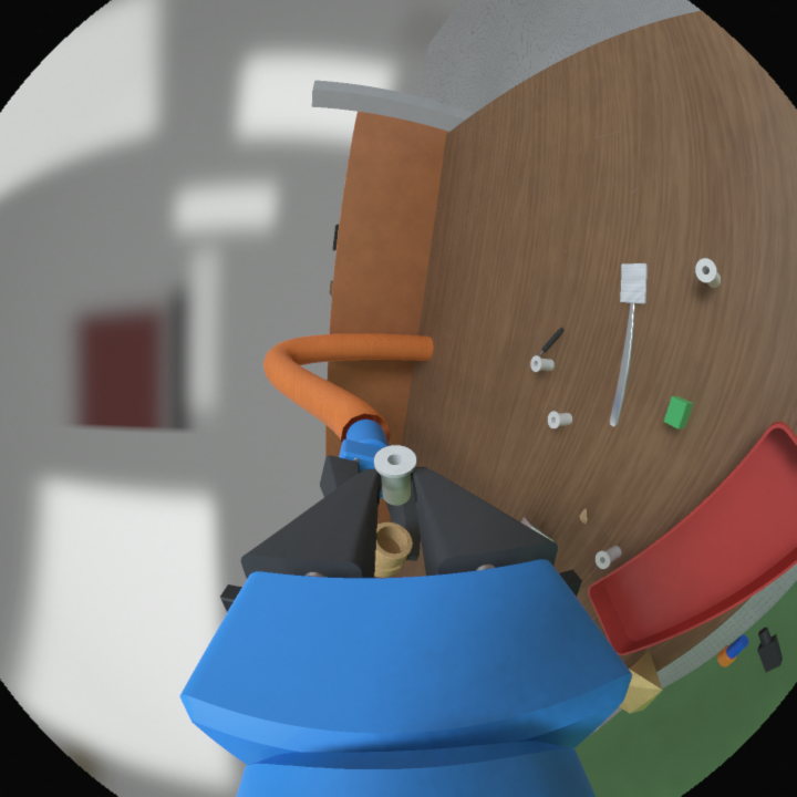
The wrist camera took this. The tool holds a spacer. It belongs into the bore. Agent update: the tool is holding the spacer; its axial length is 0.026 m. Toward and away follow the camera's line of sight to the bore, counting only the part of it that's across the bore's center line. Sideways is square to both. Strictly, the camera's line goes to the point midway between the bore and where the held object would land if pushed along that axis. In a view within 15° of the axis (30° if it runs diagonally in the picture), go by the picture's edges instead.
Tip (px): (396, 494)
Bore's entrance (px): (392, 539)
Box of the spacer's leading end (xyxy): [382, 483, 410, 505]
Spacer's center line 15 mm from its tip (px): (395, 475)
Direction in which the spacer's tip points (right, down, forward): [0.02, 0.84, 0.54]
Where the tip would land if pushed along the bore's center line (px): (382, 520)
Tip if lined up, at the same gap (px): (408, 514)
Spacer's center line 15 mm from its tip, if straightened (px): (406, 475)
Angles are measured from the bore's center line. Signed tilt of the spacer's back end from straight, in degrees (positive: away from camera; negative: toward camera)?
-9°
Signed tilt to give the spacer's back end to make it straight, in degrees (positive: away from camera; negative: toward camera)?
+9°
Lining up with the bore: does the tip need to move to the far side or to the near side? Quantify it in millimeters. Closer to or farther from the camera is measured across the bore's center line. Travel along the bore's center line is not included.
Near side, 9 mm
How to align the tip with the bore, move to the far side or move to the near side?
Near side
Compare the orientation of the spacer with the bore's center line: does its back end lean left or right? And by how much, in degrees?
Left, 18 deg
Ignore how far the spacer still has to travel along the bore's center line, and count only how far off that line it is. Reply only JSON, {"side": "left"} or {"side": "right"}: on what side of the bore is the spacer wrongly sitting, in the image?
{"side": "left"}
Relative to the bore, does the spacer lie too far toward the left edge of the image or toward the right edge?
It lies too far toward the left edge.
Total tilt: 20 deg
